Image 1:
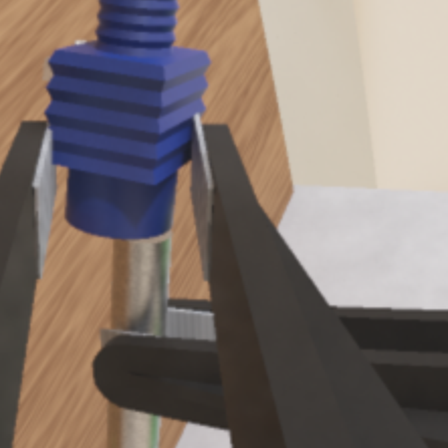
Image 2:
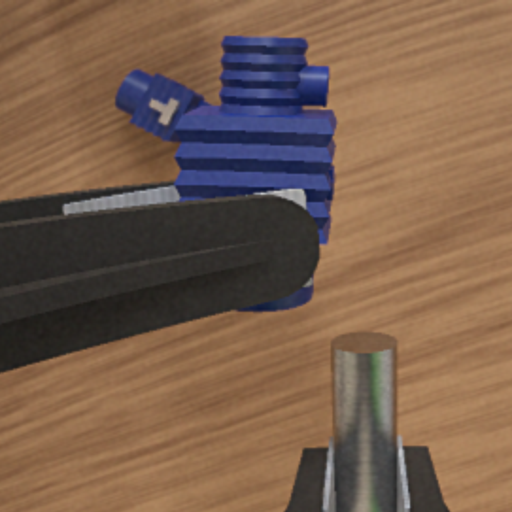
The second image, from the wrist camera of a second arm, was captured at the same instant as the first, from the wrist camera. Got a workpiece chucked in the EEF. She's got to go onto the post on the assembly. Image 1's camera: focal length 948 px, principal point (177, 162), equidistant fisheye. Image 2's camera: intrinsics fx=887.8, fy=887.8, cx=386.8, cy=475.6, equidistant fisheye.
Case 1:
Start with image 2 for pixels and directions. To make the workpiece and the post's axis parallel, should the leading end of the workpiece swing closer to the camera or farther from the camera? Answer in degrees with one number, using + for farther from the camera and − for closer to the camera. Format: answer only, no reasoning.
-1
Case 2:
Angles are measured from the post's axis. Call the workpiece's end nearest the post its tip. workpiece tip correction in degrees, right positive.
4
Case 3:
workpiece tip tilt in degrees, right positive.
-4
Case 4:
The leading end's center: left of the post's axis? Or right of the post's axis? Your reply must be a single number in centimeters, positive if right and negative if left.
-1.88
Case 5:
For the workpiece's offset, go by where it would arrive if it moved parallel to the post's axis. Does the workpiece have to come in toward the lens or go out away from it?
out
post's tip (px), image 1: (142, 231)
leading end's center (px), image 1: (118, 221)
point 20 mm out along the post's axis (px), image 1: (147, 138)
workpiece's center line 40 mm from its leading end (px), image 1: (138, 3)
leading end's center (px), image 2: (255, 295)
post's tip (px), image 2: (364, 342)
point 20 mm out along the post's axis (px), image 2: (362, 231)
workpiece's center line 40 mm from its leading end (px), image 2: (263, 62)
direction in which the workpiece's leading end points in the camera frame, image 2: [-0.07, 0.88, 0.47]
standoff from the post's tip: 0.97 cm
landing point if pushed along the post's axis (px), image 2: (258, 348)
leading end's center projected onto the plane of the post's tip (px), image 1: (116, 268)
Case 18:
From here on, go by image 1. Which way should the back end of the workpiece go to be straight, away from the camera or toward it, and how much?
Toward the camera, 4 degrees.
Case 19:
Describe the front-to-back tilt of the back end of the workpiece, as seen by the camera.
Leaning away from the camera
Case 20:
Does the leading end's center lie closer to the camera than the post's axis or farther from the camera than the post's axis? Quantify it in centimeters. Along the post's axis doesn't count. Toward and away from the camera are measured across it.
closer, 1.82 cm
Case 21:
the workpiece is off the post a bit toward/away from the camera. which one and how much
toward, 18.2 mm
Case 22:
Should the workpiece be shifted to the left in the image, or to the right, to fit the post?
It should be shifted to the right.
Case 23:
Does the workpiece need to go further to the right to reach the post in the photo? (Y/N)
Y
